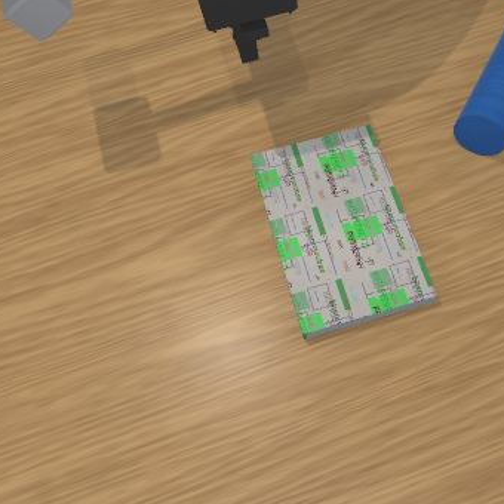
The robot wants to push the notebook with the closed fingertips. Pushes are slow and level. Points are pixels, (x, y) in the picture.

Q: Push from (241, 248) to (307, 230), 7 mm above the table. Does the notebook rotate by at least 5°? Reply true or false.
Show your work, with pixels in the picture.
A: In the picture, it goes mostly right.
The center of mass is at (338, 225).
The push's line passes through the center of mass.
Pushing right, through the center of mass, slides it with almost no turn.
Answer: false
